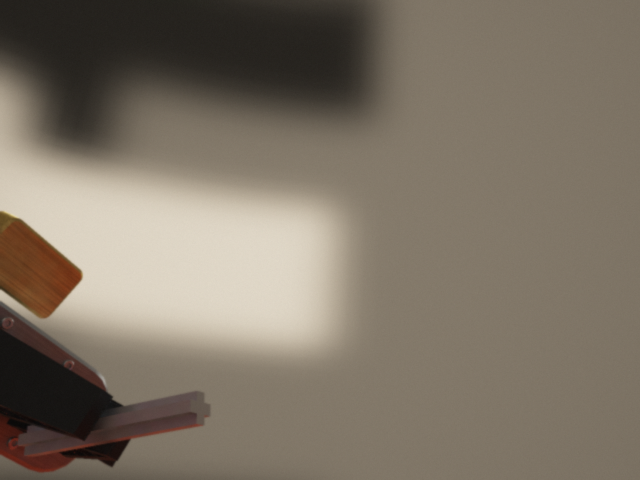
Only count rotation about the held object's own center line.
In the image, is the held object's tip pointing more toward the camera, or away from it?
Toward
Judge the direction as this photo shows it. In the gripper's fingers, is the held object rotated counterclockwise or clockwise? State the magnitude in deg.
Counterclockwise, 18 degrees
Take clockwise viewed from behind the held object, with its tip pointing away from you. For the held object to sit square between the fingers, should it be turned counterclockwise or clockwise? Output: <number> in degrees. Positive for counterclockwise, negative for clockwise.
18
